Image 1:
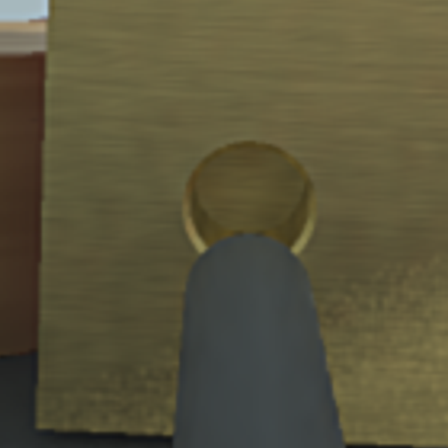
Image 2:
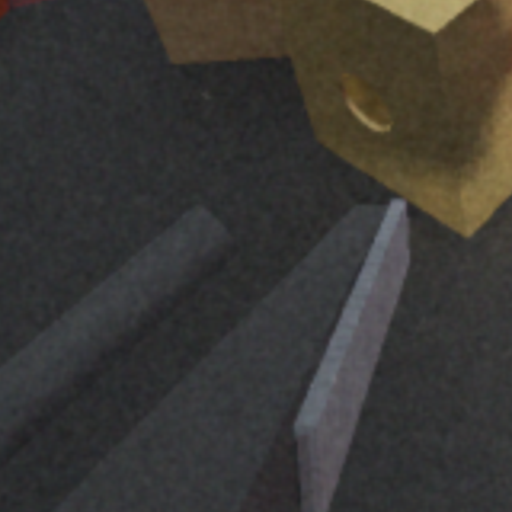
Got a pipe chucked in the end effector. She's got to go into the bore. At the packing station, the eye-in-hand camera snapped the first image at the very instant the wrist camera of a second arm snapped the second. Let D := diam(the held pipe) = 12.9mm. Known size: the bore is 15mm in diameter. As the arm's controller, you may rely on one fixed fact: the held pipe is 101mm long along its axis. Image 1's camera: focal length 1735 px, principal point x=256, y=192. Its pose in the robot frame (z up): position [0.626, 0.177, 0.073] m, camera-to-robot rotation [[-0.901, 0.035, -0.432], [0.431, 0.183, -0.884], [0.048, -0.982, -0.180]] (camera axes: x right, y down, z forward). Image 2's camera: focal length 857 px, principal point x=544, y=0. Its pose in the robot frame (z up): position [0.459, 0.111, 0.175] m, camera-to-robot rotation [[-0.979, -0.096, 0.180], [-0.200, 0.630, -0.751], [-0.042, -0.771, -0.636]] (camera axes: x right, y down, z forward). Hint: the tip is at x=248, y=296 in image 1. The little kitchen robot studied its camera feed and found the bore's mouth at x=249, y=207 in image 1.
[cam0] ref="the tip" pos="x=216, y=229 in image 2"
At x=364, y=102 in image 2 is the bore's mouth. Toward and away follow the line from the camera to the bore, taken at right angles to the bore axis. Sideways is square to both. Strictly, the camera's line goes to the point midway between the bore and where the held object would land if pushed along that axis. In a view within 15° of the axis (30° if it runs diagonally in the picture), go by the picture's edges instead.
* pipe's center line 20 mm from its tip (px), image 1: x=251, y=352
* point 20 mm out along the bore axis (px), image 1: x=249, y=241
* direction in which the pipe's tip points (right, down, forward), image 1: [-0.02, -0.19, 0.98]
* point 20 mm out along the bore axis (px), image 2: x=297, y=158
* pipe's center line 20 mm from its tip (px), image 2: x=130, y=304
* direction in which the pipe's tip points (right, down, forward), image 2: [0.58, -0.54, 0.60]
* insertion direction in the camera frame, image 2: [0.60, -0.53, 0.60]
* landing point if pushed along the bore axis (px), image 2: x=365, y=106
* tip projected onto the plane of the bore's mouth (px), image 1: x=248, y=216
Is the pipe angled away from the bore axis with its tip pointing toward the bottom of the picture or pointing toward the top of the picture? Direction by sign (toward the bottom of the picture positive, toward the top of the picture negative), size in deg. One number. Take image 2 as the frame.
-1
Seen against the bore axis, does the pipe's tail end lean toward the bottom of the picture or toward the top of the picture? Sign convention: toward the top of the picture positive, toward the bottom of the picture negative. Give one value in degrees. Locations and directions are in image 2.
-1
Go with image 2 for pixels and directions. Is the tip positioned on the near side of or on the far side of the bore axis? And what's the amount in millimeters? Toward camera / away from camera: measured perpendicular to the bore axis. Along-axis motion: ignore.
far side, 0.9 mm
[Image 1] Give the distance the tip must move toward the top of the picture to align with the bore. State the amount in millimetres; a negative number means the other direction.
1.1
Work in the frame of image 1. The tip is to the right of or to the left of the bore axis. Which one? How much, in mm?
left, 0.2 mm
